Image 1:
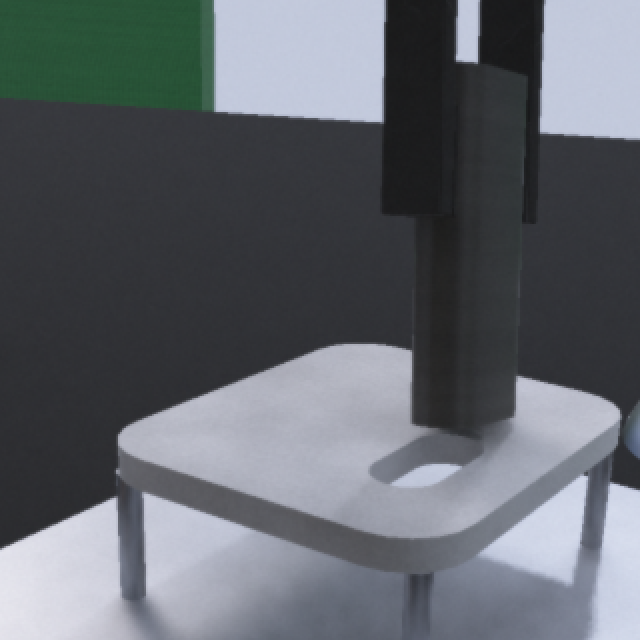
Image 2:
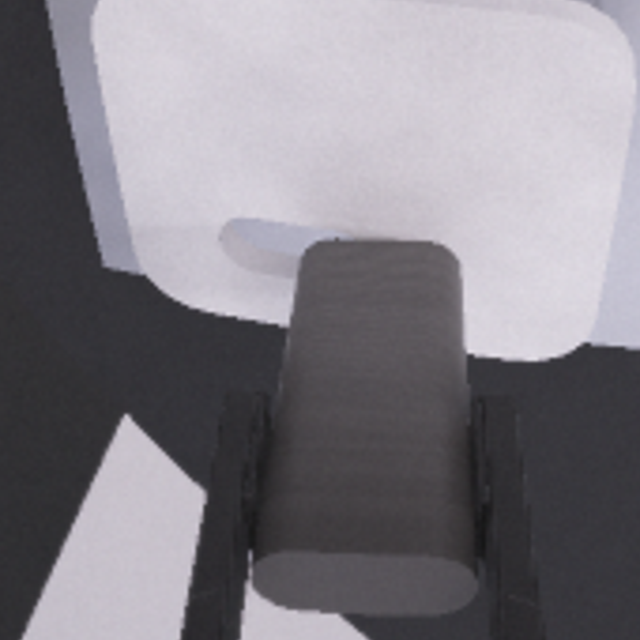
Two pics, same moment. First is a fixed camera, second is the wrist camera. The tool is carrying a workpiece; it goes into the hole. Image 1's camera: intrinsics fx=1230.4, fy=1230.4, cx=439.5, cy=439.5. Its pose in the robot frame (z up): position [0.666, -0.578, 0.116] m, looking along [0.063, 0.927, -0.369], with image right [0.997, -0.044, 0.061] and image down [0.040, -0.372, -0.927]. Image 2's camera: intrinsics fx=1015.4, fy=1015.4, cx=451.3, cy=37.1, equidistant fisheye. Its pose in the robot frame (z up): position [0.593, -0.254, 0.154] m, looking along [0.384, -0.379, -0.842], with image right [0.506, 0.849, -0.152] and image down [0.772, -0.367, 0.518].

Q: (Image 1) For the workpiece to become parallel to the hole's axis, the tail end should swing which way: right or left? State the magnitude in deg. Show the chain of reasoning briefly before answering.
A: Tip at [464, 419]
50 mm back along its center line: [471, 165]
If it were straight, that would be at [482, 168]
The difference has a component of 10.7 px left
At about 5.25 px/mm, that's 10.7 / 5.25 = 2.0 mm
Its tail end leans asin(2.0 / 50) = 2° that way, so its tip points right
Answer: 2 degrees right
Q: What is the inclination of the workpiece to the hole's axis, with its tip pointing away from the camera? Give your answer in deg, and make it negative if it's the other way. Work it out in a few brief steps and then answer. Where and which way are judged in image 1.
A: If it were straight, the workpiece would be seen about 69° from end-on
It's seen about 82° from end-on
Its tail end leans 82 - 69 = 13° farther from the camera, so its tip points closer to the camera
Answer: -13
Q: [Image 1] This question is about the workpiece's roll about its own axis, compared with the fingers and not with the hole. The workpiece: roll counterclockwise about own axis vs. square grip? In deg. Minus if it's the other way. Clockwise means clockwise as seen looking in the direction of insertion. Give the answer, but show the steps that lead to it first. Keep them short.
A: Across its tip, its midline runs from [434, 415] to [494, 422]
Square in the fingers, that would run from [434, 415] to [494, 422]
So it's rolled about 0°
Answer: 0
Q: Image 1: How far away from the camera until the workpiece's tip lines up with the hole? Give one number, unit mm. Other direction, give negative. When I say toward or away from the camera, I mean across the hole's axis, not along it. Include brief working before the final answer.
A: Image 1: tip at [464, 419], hole at [427, 459]
Image 2: tip at [380, 271], hole at [294, 252]
Let g be the gap along the axis, d the offset away from image 1's camera, and s the offset to the right in image 1
s ≈ 6.6 mm
In image 1 it looks 8.5 mm out along the axis: 0.92 g + 0.38 d - 0.01 s = 8.5
In image 2 it looks -2.5 mm out along the axis: 0.73 g - 0.5 d + 0.46 s = -2.5
Solving: g = 3.0 mm, d = 15.4 mm
Answer: -15.4
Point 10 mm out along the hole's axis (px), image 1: [430, 410]
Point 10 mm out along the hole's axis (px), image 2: [279, 290]
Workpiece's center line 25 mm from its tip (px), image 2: [374, 365]
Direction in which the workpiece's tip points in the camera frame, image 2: [-0.02, -0.41, 0.91]
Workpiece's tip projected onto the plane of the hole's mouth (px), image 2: [383, 259]
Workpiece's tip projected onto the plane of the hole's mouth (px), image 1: [463, 432]
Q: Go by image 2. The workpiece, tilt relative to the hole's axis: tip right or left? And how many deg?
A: 7 degrees left
